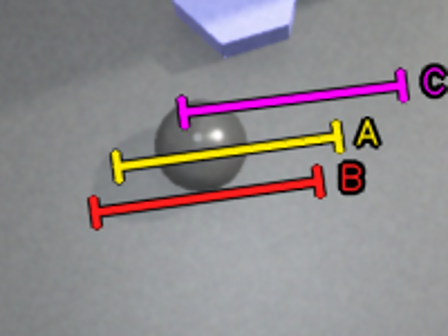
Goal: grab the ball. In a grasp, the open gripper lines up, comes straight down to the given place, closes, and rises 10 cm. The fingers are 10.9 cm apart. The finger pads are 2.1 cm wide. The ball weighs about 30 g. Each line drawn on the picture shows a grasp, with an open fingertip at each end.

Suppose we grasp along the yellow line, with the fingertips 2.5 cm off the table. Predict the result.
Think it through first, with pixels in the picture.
Open fingertips: (117, 166) and (337, 136)
Way in: clear.
The fingers overlap it by 2.1 cm from their tips.
Width at the pads: 4.4 cm
Once gripped, the pads press on it about 10° from head-on.
Weight: about 30 g
Center of mass: (201, 145), 0.5 cm horizontally from the middle of where it's gripped
The pads can hold that.
Answer: It's held firmly, and lifts cleanly.
